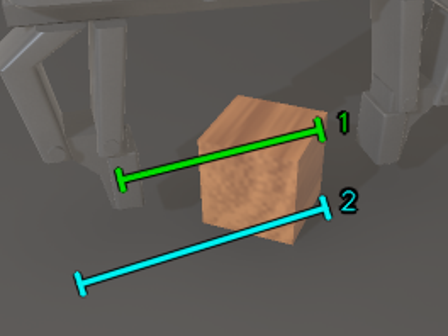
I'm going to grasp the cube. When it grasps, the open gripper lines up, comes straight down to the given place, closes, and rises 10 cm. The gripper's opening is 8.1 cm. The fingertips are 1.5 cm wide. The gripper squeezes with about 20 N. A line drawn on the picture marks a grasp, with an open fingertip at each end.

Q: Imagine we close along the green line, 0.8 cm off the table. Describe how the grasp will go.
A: A finger catches its edge, and pushes it aside.
